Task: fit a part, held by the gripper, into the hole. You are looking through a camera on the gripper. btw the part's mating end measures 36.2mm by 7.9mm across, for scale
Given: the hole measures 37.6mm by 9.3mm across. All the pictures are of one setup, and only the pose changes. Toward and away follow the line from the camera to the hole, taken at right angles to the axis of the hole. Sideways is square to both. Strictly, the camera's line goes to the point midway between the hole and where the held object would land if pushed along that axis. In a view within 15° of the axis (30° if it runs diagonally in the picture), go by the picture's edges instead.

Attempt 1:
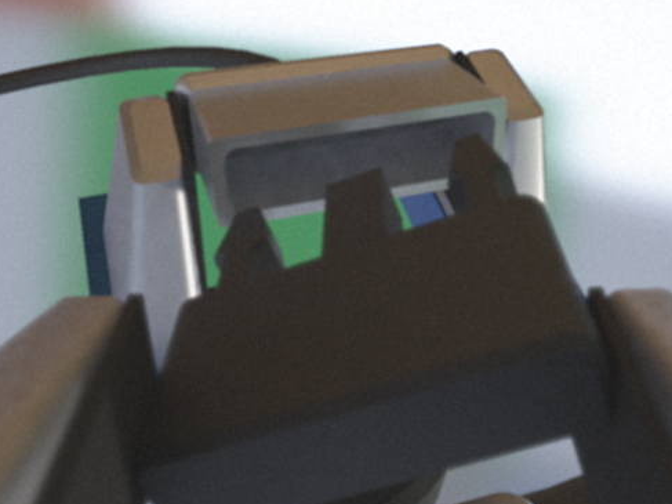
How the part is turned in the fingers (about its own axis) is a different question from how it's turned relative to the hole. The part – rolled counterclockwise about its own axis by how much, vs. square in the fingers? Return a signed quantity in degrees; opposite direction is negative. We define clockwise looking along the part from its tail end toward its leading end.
20
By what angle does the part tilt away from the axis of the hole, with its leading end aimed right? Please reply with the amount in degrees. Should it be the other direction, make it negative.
17
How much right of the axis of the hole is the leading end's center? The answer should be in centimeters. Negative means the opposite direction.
-0.33
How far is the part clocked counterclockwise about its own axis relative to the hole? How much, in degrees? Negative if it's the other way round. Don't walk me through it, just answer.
20
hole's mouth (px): (366, 161)

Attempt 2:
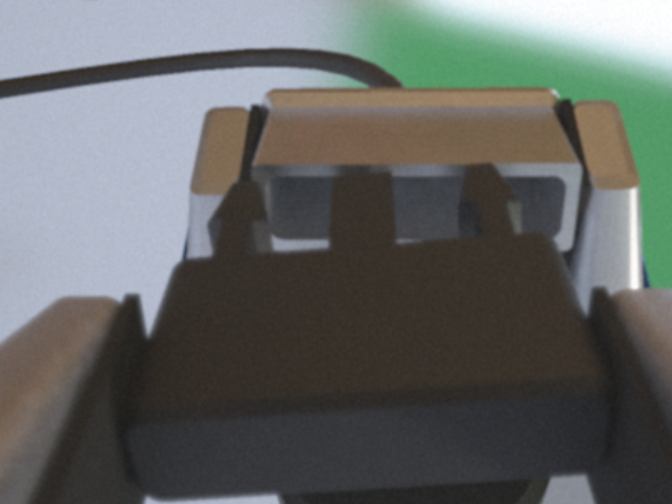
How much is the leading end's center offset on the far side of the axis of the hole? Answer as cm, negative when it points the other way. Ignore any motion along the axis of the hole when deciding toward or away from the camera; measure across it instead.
-0.18
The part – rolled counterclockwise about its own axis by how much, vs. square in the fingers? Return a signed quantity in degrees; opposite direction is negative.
4
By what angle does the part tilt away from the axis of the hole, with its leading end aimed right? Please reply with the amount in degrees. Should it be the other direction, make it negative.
-1
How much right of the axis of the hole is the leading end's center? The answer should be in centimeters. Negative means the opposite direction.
-0.63
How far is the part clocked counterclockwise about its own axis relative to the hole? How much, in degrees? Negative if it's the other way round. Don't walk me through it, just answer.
4
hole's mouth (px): (415, 208)

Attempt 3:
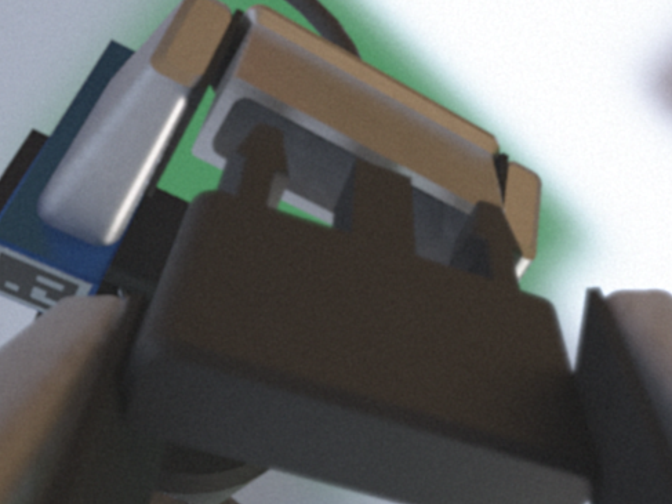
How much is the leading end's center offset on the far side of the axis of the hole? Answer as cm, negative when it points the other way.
-0.23
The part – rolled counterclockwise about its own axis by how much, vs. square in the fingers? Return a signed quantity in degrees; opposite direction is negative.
-22
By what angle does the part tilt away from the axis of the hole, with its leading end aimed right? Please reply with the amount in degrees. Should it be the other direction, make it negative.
0
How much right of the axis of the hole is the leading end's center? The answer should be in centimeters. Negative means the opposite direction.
0.24
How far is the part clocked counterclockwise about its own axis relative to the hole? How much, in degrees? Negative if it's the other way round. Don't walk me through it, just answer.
10
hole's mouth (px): (353, 189)

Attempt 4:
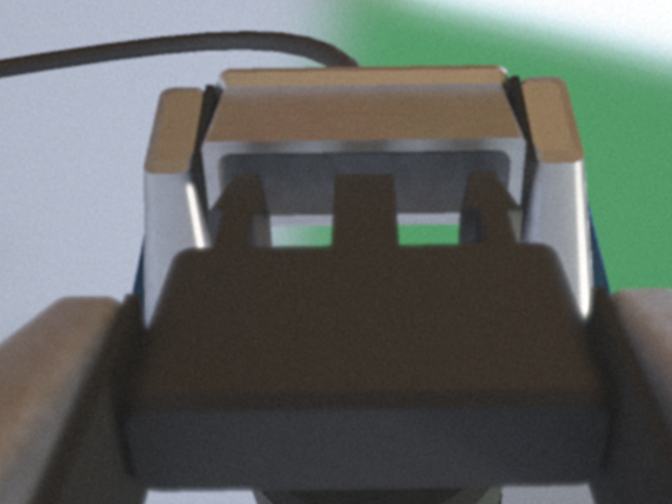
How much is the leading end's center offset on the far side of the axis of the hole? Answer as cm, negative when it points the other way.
0.00
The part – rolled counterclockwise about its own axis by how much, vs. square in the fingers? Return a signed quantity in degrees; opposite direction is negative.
0
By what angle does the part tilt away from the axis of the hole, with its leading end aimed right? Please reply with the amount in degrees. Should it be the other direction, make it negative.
0
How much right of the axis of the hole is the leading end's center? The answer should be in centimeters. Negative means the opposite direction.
0.00
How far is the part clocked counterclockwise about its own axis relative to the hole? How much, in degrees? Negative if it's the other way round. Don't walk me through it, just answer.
0
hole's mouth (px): (364, 183)

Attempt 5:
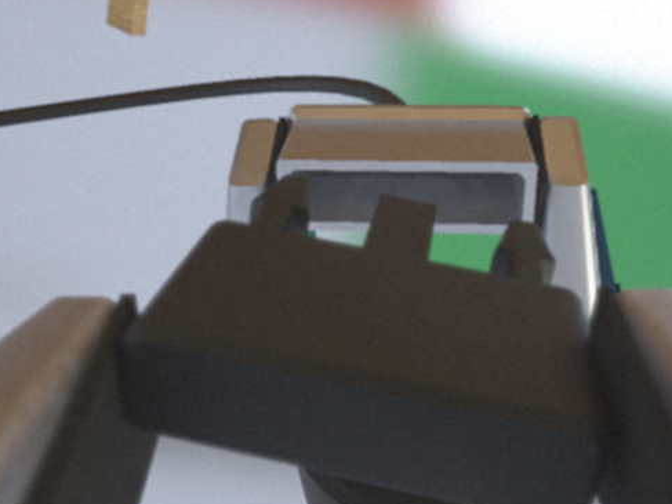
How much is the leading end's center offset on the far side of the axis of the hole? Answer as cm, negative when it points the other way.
-0.84
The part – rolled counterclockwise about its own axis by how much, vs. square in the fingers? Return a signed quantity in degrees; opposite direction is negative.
-9
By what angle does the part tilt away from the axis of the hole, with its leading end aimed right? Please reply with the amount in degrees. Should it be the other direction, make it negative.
5
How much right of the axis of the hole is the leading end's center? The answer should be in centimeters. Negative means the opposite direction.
0.01
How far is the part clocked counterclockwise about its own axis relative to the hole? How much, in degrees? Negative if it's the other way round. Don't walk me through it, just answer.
-9
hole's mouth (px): (405, 197)

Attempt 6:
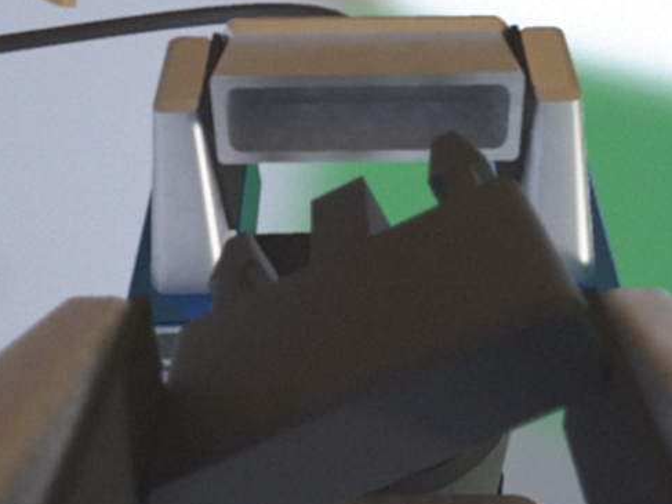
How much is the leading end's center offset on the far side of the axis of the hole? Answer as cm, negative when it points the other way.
0.81
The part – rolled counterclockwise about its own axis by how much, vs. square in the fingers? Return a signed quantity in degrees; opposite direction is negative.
26
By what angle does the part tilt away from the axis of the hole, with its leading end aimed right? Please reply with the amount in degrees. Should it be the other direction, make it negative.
-3
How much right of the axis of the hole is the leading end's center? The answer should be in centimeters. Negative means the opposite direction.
-0.22
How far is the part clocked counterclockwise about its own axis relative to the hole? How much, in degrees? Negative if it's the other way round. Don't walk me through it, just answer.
26
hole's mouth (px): (367, 119)

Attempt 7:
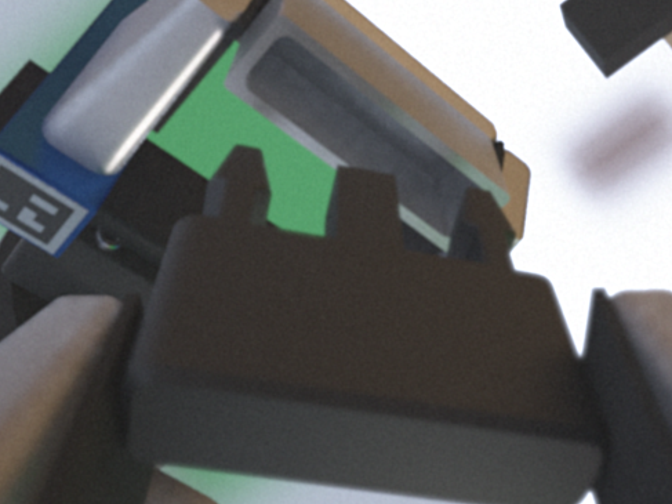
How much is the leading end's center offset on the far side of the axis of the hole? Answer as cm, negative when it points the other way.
0.20
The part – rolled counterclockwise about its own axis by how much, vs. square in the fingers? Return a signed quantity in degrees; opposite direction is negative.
-13
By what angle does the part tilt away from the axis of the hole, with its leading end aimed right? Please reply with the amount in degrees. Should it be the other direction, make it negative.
-1
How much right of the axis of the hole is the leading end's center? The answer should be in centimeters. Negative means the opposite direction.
-0.18
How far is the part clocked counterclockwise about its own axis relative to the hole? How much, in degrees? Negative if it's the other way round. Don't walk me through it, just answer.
28
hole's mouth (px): (372, 143)
